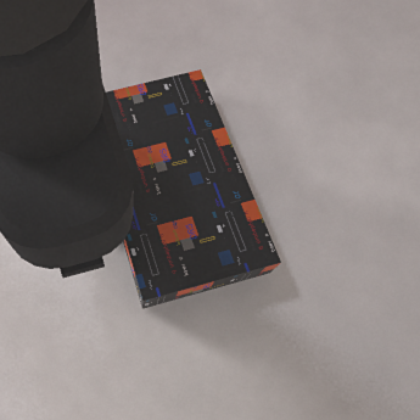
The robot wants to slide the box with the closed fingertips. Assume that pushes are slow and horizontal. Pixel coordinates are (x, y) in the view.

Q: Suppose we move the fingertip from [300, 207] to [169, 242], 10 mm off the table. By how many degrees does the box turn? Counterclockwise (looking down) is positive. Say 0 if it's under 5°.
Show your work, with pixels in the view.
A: In the view, it goes mostly left.
The center of mass is at [173, 181].
The push's line passes below the center of mass.
Pushing left, below the center of mass, turns it clockwise.
Answer: -38
